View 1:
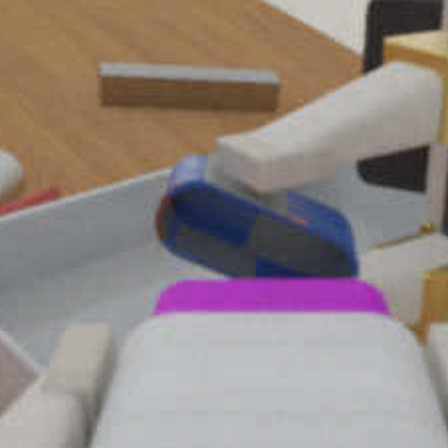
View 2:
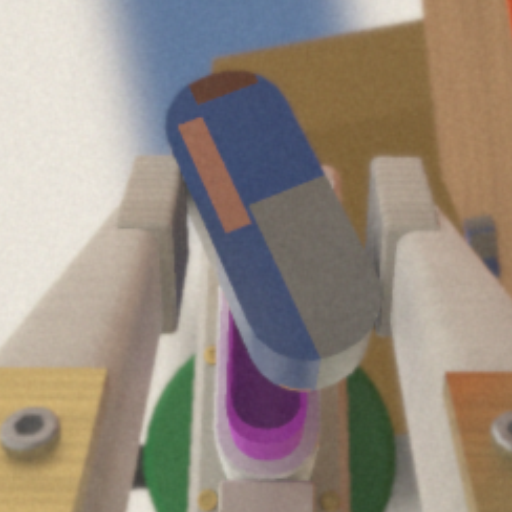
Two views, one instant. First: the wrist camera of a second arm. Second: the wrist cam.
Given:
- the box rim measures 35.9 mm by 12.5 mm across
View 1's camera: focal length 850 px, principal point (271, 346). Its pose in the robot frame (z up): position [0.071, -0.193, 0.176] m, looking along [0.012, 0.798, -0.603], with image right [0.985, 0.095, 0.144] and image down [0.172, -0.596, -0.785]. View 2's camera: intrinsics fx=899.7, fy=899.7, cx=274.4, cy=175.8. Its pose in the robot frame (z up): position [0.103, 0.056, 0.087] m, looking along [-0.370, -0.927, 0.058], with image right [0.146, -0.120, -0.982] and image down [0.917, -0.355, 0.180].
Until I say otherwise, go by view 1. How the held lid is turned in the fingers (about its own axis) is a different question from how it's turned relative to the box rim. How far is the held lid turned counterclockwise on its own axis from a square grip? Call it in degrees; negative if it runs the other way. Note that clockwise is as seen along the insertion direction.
24
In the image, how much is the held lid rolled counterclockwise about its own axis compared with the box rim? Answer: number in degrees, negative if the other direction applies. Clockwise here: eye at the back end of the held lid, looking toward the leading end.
24
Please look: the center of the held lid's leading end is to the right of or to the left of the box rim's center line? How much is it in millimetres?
Left, 2.4 mm
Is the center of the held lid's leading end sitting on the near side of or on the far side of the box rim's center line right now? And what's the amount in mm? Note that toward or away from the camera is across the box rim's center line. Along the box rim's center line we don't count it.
Far side, 0.3 mm
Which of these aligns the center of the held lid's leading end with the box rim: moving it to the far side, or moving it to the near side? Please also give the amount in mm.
Near side, 0.3 mm
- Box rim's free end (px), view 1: (271, 315)
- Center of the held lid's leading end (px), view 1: (258, 248)
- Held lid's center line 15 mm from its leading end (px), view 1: (259, 218)
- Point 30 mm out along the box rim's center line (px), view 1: (271, 240)
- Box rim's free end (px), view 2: (267, 327)
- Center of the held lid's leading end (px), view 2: (268, 251)
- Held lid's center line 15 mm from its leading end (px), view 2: (268, 204)
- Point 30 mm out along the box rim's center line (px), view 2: (266, 259)
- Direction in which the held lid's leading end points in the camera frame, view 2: [0.00, 0.44, 0.90]
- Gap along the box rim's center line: 26.9 mm
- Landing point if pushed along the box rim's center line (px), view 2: (269, 313)
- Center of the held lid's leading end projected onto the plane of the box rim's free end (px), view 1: (256, 317)
